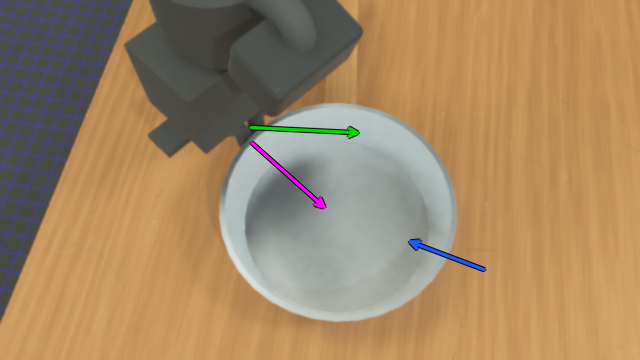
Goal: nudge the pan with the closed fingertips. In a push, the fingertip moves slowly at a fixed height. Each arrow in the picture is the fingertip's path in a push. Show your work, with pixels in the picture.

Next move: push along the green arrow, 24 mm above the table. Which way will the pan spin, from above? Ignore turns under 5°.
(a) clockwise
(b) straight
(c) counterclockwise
Center of mass: (337, 202)
Path: (251, 127) to (357, 132)
Looking along the push, its line passes 47 mm left of the center of mass.
Pushing on the left turns it clockwise.
Answer: a
